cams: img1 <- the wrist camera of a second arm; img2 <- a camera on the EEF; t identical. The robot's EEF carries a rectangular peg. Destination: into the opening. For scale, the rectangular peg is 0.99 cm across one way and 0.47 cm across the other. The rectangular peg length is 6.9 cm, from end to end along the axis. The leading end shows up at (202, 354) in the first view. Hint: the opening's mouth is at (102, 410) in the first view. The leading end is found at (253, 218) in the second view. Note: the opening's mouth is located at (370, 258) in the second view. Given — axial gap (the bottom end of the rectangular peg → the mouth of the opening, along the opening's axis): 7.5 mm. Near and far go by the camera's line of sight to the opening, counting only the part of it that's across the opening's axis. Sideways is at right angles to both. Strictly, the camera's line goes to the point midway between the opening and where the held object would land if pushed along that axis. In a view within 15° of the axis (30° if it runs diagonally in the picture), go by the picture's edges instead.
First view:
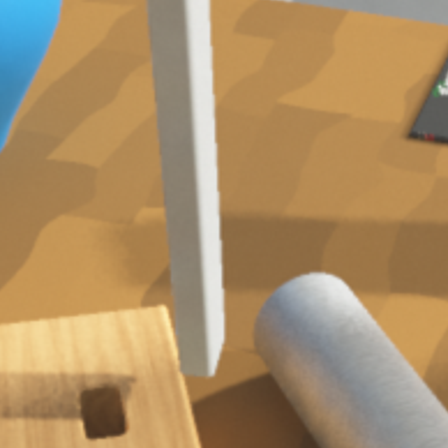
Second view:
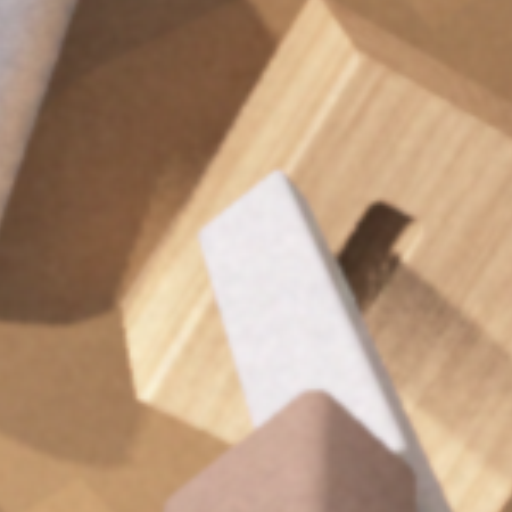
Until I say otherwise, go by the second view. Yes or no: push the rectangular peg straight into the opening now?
No. Twist the rectangular peg 20° counterclockwise, as seen from its back end. Move the rectangular peg 8.5 mm right and 12.0 mm farther from the camera. Then push it straight in.
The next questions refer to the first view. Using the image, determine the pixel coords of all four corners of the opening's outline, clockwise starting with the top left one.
(77, 388), (118, 383), (127, 433), (84, 439)
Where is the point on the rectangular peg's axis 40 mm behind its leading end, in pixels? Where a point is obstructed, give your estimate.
(182, 55)
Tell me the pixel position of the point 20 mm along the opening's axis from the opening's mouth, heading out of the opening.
(81, 288)
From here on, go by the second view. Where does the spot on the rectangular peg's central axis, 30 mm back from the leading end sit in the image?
(305, 357)
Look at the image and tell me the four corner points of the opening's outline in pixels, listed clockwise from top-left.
(375, 198), (425, 225), (365, 317), (315, 292)
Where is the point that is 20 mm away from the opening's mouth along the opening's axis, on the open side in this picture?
(414, 343)
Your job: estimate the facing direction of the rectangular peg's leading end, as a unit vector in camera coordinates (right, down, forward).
[-0.20, -0.29, 0.94]
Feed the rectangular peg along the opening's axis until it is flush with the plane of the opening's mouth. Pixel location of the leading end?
(242, 190)
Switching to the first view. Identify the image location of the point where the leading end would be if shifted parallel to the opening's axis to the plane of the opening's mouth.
(205, 396)
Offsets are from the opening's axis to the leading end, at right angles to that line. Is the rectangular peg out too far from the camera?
Yes
